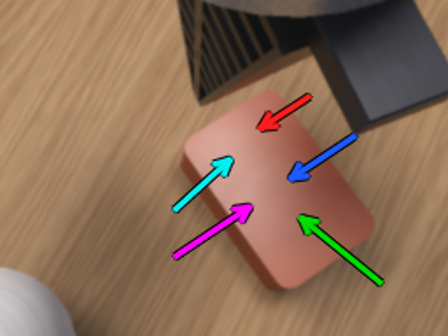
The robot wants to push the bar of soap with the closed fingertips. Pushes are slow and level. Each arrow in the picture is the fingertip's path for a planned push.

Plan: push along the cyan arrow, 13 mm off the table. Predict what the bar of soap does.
It slides, and turns clockwise by about 20° (seen from above).
